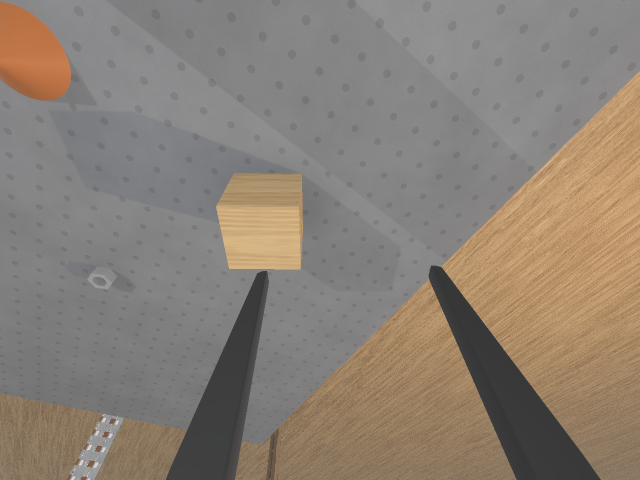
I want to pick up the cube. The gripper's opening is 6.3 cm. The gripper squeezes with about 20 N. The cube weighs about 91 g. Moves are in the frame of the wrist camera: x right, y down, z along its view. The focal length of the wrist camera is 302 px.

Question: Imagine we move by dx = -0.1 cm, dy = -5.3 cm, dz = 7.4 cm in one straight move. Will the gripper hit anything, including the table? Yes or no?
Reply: No

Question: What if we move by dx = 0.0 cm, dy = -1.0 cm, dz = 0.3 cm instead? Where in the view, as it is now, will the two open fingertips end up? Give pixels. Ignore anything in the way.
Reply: (269, 250) and (426, 245)

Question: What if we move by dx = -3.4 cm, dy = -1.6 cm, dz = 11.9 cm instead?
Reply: (251, 237) and (331, 234)

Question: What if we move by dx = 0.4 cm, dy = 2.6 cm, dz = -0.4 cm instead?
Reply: (276, 345) and (443, 340)

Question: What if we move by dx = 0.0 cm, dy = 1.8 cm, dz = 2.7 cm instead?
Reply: (277, 307) and (409, 303)
